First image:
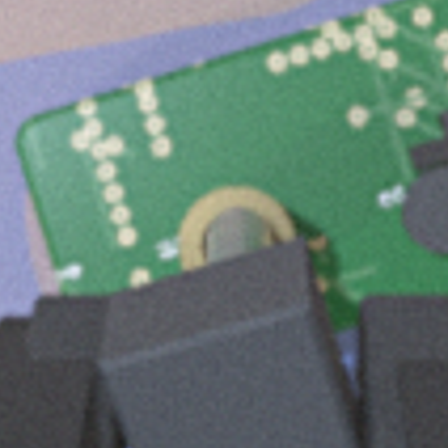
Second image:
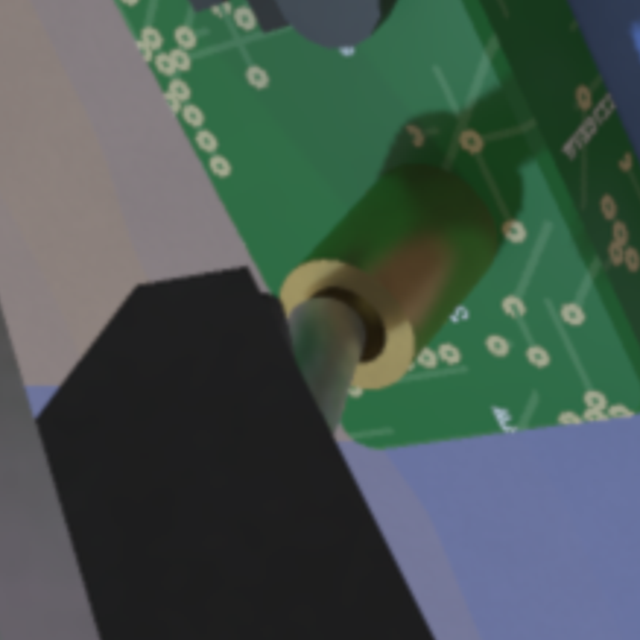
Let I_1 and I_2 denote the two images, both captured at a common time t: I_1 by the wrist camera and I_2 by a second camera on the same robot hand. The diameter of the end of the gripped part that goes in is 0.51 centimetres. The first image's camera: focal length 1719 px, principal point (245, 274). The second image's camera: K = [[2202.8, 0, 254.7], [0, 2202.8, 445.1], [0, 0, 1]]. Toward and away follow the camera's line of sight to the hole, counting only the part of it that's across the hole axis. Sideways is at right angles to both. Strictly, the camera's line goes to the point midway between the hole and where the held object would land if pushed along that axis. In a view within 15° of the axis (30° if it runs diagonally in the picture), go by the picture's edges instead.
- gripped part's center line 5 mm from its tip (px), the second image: (311, 370)

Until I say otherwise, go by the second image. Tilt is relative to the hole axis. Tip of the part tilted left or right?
Left

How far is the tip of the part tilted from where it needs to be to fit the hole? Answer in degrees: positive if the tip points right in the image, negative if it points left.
-12°
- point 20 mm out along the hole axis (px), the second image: (181, 514)
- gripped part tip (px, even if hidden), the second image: (326, 327)
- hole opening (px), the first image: (236, 245)
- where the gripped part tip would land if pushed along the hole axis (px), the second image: (332, 321)

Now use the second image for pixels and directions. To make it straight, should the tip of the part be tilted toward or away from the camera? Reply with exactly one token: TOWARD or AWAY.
TOWARD
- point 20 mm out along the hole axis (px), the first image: (226, 251)
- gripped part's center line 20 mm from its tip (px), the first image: (238, 327)
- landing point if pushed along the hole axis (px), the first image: (239, 233)
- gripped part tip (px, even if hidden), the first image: (239, 234)
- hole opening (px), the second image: (345, 325)
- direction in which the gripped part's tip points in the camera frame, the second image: [0.21, -0.56, 0.80]

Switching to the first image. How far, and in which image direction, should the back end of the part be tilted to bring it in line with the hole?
2° to the left

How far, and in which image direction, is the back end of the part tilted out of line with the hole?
2° to the right
